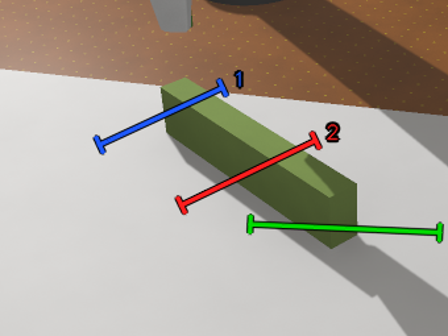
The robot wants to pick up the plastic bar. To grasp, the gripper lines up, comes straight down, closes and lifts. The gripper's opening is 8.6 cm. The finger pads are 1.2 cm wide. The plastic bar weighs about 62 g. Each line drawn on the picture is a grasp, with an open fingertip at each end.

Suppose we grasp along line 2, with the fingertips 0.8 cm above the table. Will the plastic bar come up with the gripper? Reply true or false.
true
